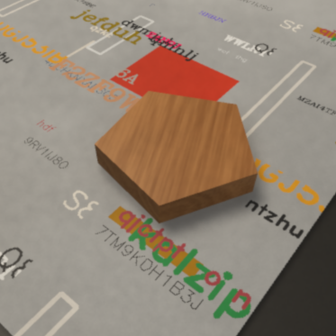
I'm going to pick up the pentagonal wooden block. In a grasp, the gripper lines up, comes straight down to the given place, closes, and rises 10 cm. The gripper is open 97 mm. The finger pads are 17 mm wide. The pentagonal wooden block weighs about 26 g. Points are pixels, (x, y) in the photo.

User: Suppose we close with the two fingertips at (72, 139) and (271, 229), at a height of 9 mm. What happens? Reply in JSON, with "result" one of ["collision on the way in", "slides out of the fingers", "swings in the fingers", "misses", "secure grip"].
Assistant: {"result": "secure grip"}
